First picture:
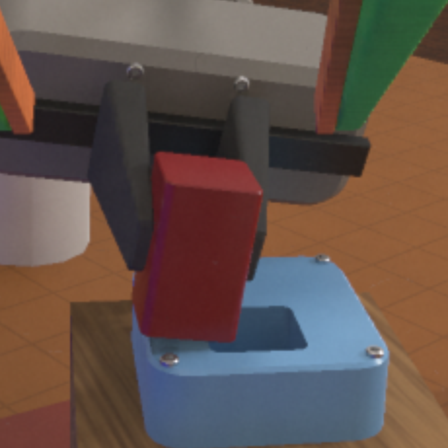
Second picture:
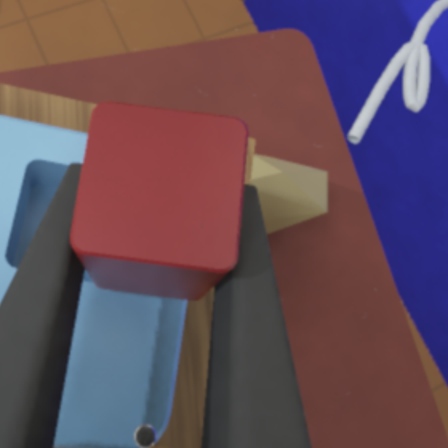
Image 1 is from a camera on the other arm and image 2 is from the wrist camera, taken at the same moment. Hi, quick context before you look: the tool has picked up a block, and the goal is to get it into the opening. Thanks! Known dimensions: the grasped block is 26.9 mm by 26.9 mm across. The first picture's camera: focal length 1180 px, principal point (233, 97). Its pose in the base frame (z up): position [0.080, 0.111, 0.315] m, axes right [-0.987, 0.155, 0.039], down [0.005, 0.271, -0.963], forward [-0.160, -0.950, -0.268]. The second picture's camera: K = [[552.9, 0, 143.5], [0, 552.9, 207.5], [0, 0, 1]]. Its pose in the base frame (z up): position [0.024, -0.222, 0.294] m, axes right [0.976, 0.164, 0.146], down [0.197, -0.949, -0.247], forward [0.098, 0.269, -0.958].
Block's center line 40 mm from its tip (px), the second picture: (160, 190)
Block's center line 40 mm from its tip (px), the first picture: (205, 186)

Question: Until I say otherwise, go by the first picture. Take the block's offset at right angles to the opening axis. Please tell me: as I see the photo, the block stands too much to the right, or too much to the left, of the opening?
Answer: Too much to the left

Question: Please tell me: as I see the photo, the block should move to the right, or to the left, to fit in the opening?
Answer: To the right
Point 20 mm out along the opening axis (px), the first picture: (255, 263)
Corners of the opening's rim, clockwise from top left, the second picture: (28, 156), (137, 179), (117, 287), (2, 265)
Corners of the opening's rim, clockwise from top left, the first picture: (198, 308), (290, 305), (310, 349), (211, 353)
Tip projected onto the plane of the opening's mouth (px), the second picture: (152, 242)

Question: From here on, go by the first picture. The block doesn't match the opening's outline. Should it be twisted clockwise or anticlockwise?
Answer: clockwise

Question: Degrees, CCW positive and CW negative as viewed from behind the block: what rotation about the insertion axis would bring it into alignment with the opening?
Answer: -2°
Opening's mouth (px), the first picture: (252, 328)
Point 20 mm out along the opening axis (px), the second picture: (74, 199)
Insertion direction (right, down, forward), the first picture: [-0.04, 0.96, 0.27]

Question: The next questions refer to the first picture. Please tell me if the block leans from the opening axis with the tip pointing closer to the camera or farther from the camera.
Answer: Closer

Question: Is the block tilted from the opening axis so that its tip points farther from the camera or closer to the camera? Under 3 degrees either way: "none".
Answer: none
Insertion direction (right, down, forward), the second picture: [-0.15, 0.25, 0.96]
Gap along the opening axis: 3.1 mm
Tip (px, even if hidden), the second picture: (154, 239)
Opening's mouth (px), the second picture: (72, 220)
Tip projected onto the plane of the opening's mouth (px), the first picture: (181, 328)
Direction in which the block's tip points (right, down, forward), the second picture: [-0.01, 0.27, 0.96]

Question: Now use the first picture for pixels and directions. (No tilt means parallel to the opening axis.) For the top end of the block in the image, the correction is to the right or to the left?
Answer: left

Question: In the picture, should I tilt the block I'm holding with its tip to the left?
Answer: No
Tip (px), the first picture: (181, 318)

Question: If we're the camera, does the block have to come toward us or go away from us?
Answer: away from us

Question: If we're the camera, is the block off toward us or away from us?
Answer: toward us

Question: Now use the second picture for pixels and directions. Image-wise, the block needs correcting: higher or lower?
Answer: Higher
